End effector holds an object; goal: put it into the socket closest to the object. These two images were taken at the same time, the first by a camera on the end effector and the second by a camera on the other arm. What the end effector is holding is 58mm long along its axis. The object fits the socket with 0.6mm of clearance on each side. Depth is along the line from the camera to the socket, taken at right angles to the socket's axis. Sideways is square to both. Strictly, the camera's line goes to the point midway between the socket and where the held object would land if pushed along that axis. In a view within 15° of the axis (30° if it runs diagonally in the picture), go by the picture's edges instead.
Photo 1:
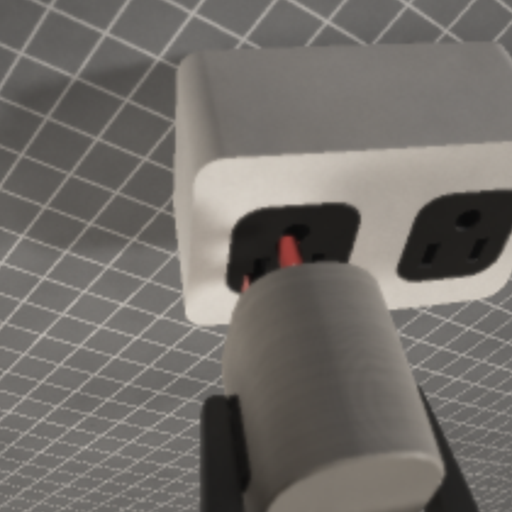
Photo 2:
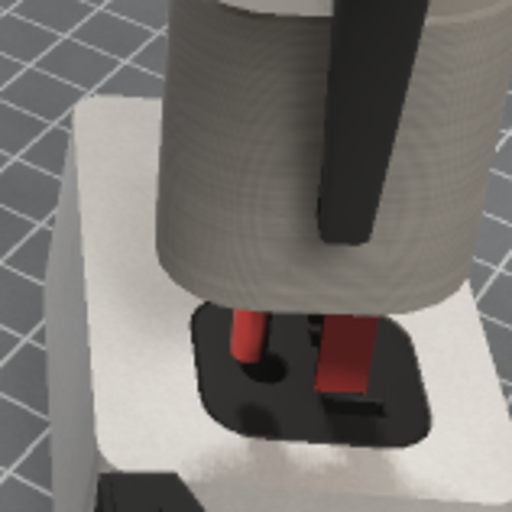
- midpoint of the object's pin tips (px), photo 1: (280, 264)
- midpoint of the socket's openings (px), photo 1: (291, 252)
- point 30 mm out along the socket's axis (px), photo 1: (318, 373)
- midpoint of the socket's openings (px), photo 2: (308, 369)
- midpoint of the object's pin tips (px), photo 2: (295, 354)
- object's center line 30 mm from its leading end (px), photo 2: (320, 163)
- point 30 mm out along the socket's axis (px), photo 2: (365, 187)
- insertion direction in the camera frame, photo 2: [-0.07, 0.73, 0.68]
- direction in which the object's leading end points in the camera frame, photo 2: [0.05, 0.74, 0.68]
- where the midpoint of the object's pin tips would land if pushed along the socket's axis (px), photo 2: (285, 388)
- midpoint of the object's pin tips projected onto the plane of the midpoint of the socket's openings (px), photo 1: (276, 243)

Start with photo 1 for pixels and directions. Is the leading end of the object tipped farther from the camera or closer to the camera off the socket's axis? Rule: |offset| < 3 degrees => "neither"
farther

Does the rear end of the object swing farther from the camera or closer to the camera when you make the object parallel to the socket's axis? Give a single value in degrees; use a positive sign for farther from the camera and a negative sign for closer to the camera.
7

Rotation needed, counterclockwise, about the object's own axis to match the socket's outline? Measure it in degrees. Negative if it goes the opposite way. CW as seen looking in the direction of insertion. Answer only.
4

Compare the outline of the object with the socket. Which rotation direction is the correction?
Counterclockwise

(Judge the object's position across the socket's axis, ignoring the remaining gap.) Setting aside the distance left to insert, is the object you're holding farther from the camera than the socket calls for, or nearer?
Nearer
